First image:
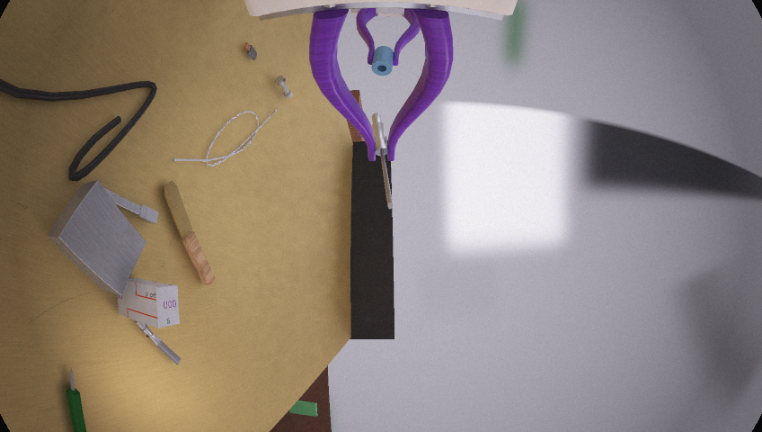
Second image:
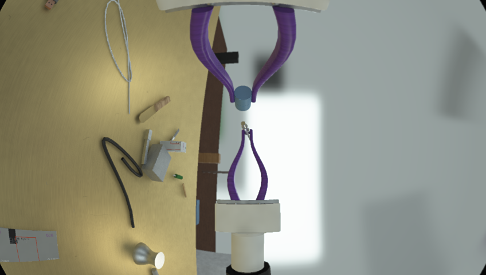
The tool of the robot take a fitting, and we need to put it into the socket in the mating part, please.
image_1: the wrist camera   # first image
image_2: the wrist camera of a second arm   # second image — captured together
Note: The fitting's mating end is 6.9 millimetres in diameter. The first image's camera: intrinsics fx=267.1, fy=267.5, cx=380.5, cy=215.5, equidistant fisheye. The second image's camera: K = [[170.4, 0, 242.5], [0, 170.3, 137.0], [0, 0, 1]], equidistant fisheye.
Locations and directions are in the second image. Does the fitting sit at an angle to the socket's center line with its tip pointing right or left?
Left
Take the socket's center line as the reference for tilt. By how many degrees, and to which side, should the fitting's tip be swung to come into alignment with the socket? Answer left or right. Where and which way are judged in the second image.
11.8 degrees, right
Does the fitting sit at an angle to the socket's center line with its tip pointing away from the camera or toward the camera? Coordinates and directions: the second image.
Away
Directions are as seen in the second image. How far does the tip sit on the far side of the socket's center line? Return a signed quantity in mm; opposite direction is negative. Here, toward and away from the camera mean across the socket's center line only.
2.0
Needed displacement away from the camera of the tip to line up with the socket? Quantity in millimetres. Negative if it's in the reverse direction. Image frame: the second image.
-2.0
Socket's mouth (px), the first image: x=381, y=68
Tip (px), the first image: x=376, y=116
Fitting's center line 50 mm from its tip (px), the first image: x=384, y=170
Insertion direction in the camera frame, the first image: [0.08, -0.94, 0.34]
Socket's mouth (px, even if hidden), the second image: x=243, y=104
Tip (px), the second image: x=243, y=123
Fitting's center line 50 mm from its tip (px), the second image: x=249, y=136
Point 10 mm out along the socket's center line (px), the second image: x=243, y=108
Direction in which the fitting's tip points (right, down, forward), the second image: [-0.21, -0.37, -0.91]
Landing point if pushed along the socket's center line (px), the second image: x=243, y=102
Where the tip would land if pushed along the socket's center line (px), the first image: x=382, y=70
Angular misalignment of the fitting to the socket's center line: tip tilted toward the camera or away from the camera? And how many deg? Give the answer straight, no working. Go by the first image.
Away, 3.8 degrees
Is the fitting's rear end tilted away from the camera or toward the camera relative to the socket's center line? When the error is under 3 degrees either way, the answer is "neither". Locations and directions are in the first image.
Toward
